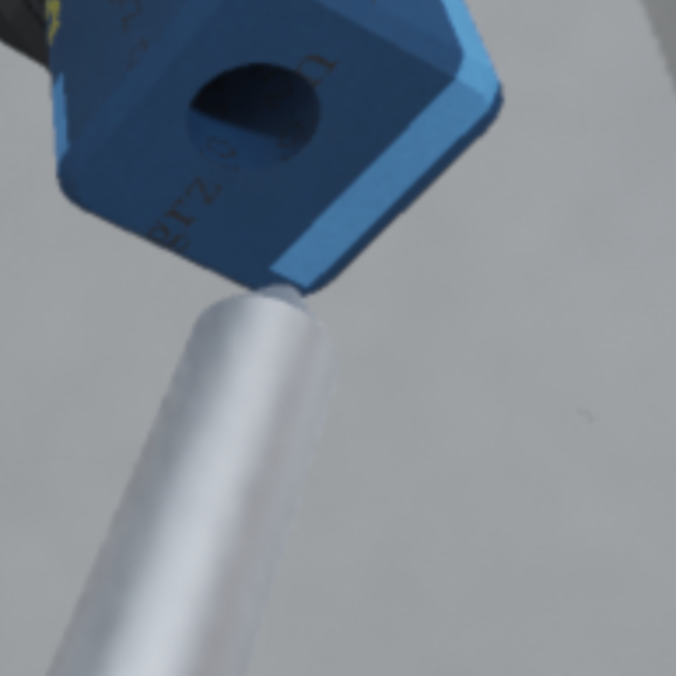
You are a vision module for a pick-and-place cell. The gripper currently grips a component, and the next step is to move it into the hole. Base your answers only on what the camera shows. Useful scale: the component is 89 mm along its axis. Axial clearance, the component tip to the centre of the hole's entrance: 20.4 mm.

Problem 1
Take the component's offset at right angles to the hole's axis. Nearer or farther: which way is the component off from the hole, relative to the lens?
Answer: Farther

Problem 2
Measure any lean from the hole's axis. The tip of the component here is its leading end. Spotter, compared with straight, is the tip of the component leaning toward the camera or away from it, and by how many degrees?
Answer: Away from the camera, 7°

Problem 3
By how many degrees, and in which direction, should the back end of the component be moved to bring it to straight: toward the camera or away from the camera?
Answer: 7°, away from the camera

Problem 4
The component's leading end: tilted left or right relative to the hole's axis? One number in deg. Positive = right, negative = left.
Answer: +21

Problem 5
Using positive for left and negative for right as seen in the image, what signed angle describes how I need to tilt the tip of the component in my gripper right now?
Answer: 21°

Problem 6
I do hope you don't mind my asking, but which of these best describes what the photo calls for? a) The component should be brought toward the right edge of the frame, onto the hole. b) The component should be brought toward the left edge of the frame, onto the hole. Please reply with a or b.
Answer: a

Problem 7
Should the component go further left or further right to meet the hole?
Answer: right

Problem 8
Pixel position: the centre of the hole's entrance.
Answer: (253, 118)

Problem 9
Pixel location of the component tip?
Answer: (284, 297)

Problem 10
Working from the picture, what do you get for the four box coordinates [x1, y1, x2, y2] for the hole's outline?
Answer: [186, 63, 320, 169]

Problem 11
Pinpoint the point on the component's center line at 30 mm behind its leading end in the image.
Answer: (180, 582)

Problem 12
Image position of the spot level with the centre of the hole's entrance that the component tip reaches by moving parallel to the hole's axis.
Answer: (250, 141)

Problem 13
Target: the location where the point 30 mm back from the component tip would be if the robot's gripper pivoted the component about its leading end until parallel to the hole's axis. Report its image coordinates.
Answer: (354, 614)
